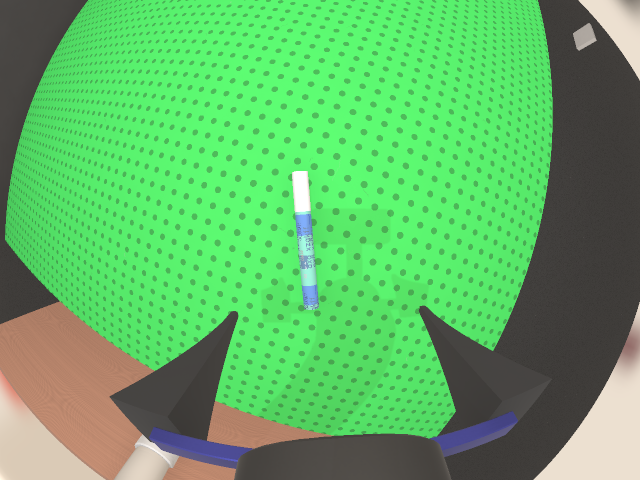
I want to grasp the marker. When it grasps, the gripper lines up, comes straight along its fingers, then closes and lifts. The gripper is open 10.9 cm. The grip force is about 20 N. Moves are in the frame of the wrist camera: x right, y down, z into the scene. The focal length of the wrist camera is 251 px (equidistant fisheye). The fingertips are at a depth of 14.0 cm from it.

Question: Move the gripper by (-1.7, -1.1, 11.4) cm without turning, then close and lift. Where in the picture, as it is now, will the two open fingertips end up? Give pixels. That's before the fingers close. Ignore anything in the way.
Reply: (256, 271) and (361, 269)

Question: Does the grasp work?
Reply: Yes.

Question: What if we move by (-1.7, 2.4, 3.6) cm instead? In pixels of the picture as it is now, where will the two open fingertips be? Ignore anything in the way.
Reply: (233, 329) and (377, 328)

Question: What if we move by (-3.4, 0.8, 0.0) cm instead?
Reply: (190, 321) and (364, 324)
